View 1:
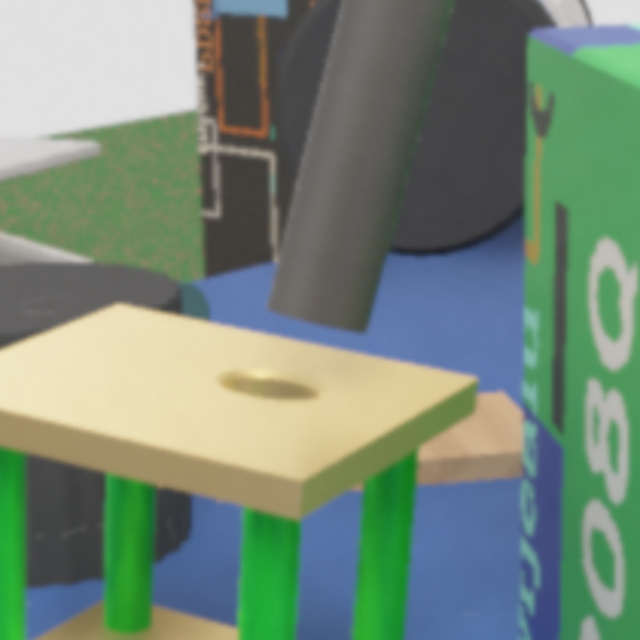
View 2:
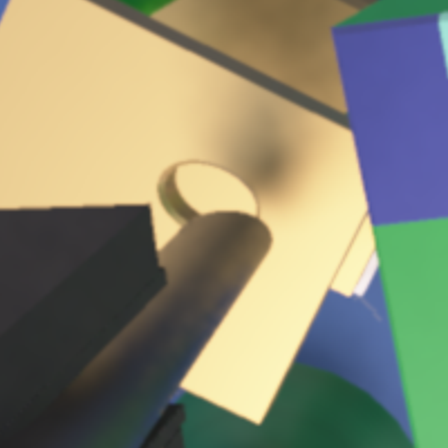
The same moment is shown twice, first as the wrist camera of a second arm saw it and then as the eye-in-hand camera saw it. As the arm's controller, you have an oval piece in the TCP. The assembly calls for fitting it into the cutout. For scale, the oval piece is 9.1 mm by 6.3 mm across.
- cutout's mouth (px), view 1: (270, 385)
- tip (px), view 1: (316, 320)
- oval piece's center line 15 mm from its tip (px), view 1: (360, 150)
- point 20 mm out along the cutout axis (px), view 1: (282, 161)
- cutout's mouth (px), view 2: (208, 201)
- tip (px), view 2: (223, 242)
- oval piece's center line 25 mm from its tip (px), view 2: (169, 309)
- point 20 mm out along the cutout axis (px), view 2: (123, 282)
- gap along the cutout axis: 7 mm
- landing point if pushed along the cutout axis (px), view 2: (247, 217)
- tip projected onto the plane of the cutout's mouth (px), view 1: (312, 392)
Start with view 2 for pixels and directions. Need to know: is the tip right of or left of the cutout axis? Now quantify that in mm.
right, 4 mm
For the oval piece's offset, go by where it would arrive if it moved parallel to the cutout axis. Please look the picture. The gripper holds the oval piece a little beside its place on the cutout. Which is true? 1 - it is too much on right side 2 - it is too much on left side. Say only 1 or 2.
1
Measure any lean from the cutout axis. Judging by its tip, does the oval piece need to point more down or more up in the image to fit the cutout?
up
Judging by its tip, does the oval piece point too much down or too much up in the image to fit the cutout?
down
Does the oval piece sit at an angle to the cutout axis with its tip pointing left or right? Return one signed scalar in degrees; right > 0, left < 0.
-11
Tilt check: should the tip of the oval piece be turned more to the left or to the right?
right
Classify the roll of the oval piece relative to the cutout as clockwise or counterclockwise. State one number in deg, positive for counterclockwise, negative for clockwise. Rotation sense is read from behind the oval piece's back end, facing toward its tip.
30
